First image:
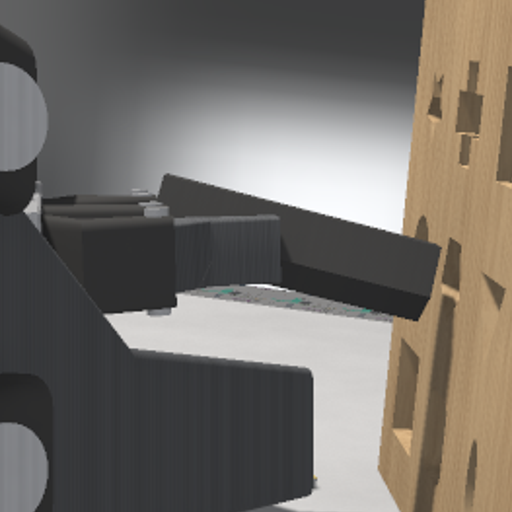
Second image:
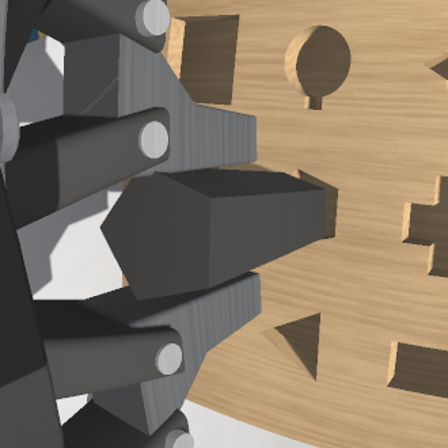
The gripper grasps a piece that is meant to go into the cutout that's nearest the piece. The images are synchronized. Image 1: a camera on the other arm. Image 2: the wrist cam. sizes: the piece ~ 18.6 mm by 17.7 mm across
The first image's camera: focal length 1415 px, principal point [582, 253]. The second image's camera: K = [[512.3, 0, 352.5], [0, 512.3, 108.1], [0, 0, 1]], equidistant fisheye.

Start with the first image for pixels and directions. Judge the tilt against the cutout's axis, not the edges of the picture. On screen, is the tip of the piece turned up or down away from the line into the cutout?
down
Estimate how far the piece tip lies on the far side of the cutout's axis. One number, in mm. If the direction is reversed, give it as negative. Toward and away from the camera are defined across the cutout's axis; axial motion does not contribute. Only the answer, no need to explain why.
0.0
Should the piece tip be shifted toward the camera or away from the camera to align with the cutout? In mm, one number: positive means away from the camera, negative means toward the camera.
0.0
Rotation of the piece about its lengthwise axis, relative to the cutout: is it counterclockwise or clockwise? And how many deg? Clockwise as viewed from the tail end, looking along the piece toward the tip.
Counterclockwise, 3°
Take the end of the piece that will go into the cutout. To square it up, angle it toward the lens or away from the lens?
Away from the lens
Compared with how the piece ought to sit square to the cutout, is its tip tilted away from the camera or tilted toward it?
Toward it
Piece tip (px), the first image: [429, 279]
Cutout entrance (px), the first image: [451, 277]
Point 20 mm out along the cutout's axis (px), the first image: [362, 271]
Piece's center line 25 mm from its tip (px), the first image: [318, 251]
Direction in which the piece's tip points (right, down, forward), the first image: [0.94, 0.25, 0.24]
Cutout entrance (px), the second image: [305, 208]
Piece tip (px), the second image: [293, 211]
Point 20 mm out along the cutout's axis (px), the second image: [264, 220]
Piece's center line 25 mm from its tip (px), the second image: [254, 218]
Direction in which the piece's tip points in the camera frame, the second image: [0.19, 0.13, 0.97]
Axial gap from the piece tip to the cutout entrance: 5.0 mm
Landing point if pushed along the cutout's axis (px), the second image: [302, 208]
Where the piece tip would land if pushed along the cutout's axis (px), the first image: [451, 281]
